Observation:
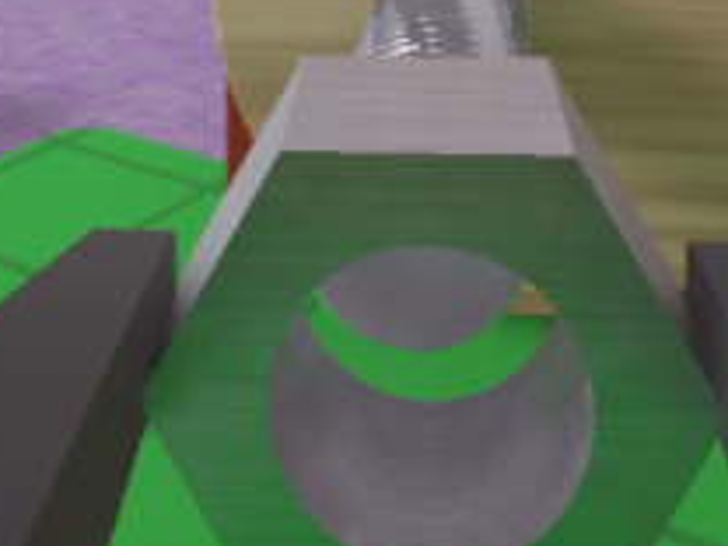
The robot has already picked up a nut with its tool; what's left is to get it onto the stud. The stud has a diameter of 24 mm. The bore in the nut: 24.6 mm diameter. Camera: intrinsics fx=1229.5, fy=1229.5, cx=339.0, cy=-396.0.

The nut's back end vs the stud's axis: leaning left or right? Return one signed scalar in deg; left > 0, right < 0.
-5

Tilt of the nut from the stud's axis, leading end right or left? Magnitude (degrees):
left, 5 degrees

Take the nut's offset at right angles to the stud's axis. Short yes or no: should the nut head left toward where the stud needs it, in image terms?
Yes

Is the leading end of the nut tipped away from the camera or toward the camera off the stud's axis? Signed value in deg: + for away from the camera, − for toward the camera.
-1

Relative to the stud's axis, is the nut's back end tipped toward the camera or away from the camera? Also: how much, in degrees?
away, 1 degree

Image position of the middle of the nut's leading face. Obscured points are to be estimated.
[427, 266]

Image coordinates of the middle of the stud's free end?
[411, 233]

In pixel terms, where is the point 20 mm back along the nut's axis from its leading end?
[429, 406]

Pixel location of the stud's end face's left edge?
[301, 206]

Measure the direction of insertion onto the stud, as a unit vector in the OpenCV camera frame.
[0.15, 0.04, 0.99]

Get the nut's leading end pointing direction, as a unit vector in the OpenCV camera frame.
[0.07, 0.01, 1.00]

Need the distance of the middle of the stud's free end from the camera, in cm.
13.3 cm

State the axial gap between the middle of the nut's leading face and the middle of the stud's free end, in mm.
5.4 mm

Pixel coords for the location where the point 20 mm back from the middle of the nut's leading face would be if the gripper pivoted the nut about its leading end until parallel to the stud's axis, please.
[407, 394]

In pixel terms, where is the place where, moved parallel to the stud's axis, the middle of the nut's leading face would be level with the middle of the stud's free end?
[431, 238]

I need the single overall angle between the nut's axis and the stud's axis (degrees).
5 degrees
